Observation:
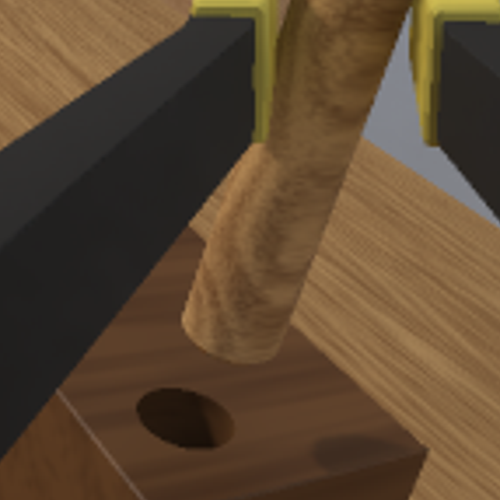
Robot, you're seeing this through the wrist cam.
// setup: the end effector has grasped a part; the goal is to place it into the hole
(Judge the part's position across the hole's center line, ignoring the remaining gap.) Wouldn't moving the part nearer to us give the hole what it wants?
Yes
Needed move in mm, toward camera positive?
1.7 mm
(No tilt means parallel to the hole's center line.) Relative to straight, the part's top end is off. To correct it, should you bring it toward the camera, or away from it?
away
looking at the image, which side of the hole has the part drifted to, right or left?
right
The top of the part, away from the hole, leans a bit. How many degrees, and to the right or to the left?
2° to the right
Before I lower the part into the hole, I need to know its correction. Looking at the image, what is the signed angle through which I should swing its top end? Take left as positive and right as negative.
2°
